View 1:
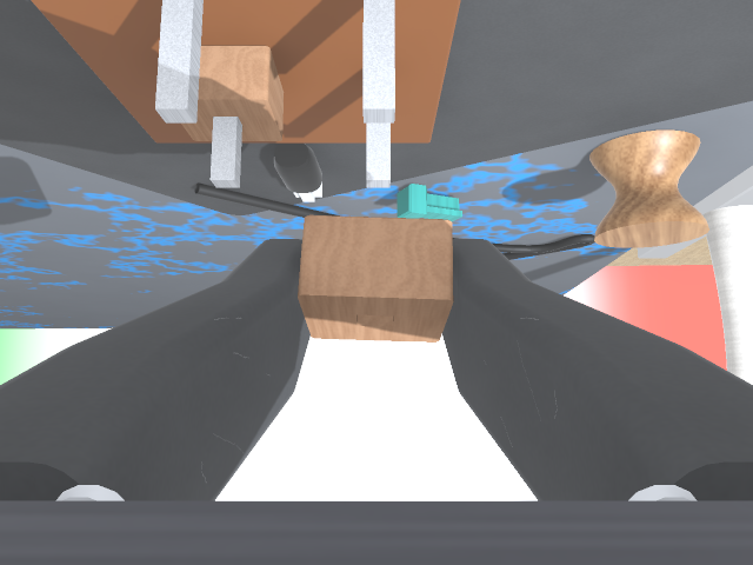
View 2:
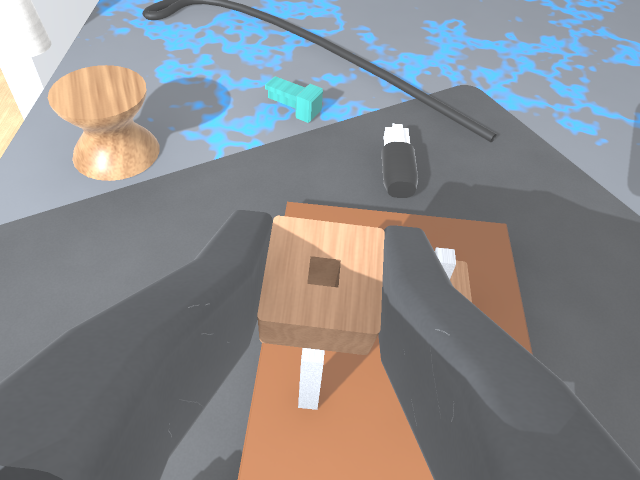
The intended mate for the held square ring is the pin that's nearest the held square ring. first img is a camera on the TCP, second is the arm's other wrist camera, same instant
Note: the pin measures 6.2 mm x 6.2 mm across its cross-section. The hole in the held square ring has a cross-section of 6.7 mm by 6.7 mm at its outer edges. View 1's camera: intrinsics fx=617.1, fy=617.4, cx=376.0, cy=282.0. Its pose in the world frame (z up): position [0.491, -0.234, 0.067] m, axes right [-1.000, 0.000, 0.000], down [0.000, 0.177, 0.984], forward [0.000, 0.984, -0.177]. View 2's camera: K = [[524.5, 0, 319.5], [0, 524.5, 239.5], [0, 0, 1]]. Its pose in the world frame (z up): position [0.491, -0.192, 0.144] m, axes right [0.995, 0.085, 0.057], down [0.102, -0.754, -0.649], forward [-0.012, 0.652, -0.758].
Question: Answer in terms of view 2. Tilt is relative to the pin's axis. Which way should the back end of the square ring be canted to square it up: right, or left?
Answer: It should be canted left.

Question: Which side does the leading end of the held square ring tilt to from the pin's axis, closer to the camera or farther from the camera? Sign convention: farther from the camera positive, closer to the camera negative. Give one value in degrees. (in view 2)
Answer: +11

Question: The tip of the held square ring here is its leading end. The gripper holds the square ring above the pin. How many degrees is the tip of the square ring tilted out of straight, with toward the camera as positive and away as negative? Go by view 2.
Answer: -11°

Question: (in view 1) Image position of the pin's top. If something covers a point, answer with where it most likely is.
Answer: [379, 116]

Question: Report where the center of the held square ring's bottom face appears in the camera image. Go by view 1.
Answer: [377, 247]

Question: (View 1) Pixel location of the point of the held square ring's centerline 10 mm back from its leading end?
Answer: [376, 297]

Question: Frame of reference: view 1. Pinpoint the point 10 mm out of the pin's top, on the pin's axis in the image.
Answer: [379, 164]

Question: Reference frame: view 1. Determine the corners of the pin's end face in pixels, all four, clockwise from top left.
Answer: [362, 109], [395, 109], [394, 123], [363, 123]

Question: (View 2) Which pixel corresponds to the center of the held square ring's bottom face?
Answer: [319, 298]

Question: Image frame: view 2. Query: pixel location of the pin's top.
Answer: [313, 351]

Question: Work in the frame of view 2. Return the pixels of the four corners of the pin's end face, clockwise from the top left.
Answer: [303, 340], [325, 343], [323, 363], [301, 360]

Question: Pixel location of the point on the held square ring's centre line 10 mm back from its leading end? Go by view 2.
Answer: [322, 280]

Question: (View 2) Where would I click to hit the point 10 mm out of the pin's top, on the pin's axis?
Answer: [315, 333]

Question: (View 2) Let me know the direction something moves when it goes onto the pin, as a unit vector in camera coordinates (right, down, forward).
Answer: [-0.06, 0.65, 0.76]

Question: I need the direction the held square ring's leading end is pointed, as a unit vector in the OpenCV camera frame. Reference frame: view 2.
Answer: [-0.07, 0.49, 0.87]

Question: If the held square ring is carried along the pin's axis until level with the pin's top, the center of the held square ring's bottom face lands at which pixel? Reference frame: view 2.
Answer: [314, 352]

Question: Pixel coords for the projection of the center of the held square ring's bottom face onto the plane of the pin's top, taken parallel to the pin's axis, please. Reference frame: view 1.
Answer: [377, 116]

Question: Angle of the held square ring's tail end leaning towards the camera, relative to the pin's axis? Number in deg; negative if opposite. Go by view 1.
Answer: +11

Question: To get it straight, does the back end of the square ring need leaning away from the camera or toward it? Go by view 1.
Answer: Away from the camera

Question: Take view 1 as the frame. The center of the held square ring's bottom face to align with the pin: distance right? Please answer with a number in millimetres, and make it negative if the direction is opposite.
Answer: +0.2

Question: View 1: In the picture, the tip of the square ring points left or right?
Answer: right

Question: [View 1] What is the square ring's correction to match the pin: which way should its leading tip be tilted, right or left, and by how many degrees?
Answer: Left, 2 degrees
